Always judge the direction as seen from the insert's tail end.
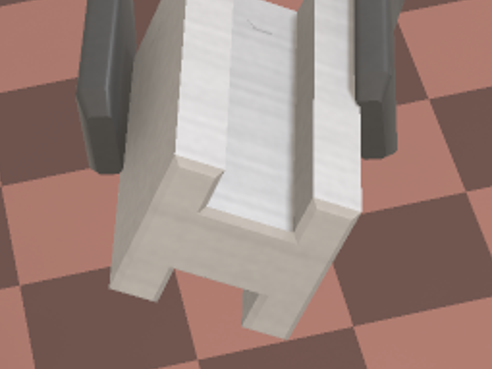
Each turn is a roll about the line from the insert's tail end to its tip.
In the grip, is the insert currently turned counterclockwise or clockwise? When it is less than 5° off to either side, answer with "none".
counterclockwise
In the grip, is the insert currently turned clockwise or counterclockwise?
counterclockwise
